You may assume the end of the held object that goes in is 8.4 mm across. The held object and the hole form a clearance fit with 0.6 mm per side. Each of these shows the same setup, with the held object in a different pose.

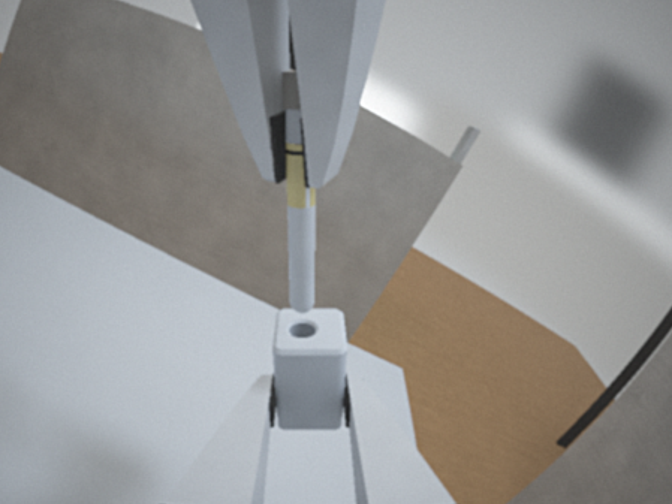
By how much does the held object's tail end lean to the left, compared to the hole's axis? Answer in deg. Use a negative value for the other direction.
0.0
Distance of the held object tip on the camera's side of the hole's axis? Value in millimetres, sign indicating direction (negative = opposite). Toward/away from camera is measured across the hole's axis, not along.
0.0
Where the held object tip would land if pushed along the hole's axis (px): [302, 328]

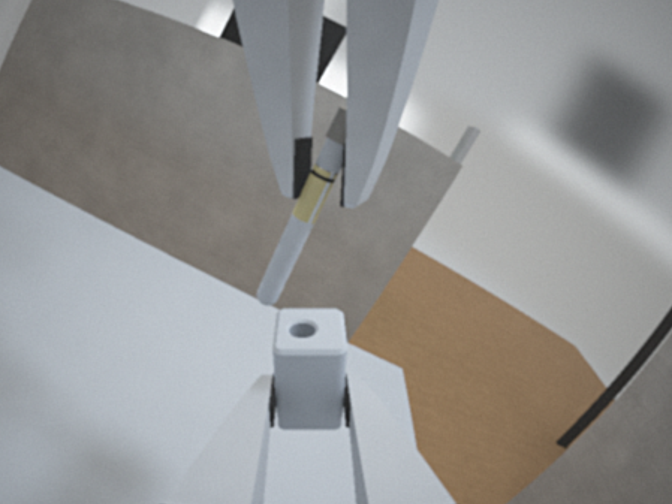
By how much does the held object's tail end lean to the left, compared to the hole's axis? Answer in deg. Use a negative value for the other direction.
-23.7
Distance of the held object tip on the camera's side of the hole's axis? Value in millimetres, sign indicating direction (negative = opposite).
-16.9
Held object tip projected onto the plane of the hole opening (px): [263, 304]

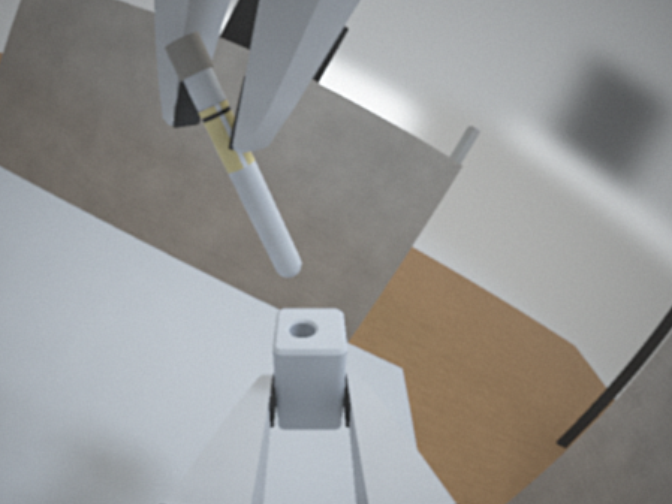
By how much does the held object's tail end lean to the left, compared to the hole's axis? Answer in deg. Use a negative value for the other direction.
21.4
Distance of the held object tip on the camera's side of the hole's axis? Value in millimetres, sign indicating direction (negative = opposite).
3.2
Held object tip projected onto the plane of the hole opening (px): [294, 333]

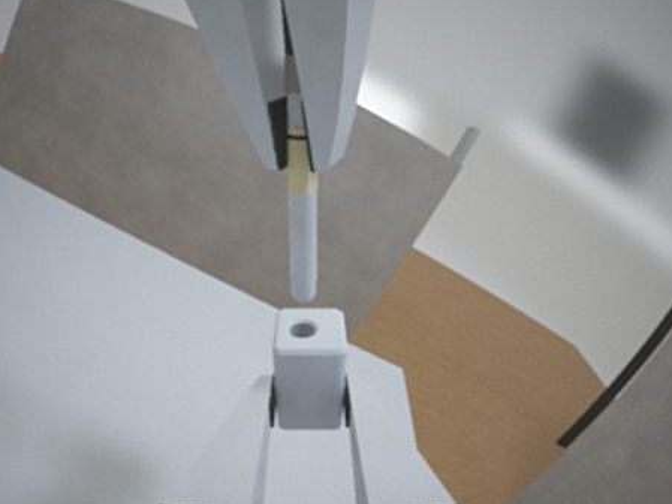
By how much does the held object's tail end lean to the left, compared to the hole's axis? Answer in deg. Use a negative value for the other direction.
0.0
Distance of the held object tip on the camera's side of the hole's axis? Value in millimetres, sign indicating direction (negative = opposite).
0.3
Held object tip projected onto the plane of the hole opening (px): [303, 328]
